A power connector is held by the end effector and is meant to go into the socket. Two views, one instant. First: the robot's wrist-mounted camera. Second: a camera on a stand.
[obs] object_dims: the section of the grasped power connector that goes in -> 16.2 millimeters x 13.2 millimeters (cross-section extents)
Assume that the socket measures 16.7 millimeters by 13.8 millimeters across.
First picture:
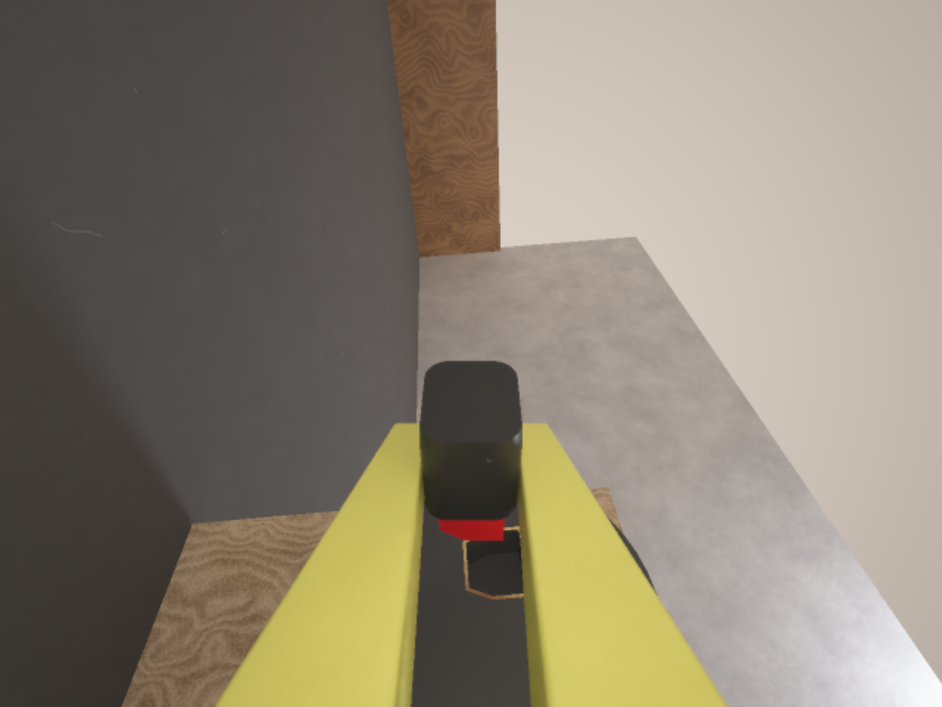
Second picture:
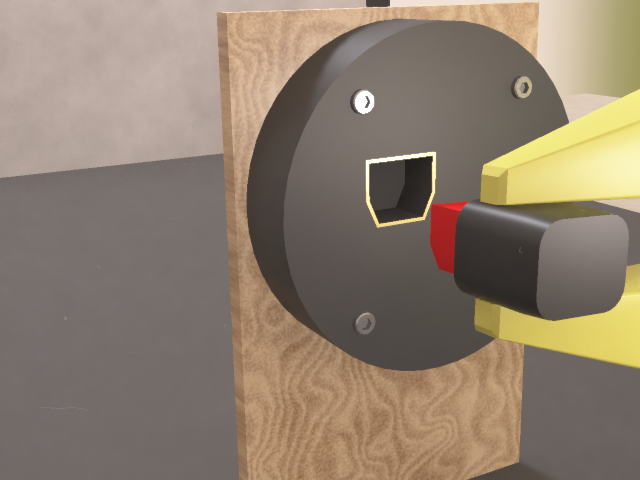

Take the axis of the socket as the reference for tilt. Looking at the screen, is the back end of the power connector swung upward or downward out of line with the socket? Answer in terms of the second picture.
upward
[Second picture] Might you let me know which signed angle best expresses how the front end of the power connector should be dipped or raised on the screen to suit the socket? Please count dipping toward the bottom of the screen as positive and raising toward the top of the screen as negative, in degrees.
-2.9°
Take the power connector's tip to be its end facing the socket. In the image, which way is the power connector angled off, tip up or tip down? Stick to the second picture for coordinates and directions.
Tip down
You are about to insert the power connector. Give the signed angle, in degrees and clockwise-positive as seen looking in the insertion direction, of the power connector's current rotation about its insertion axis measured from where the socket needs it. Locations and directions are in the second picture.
+3.8°
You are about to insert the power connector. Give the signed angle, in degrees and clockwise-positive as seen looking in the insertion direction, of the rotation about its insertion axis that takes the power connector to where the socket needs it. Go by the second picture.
-3.8°
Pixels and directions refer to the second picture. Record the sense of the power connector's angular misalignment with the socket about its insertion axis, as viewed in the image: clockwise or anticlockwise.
clockwise
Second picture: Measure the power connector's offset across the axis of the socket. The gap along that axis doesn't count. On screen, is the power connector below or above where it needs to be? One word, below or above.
below
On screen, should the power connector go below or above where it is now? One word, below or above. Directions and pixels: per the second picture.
above
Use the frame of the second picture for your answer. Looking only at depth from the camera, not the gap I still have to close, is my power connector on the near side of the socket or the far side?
It's on the far side.
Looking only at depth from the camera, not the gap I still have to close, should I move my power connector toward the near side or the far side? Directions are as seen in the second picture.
Toward the near side.
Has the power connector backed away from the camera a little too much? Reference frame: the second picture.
Yes
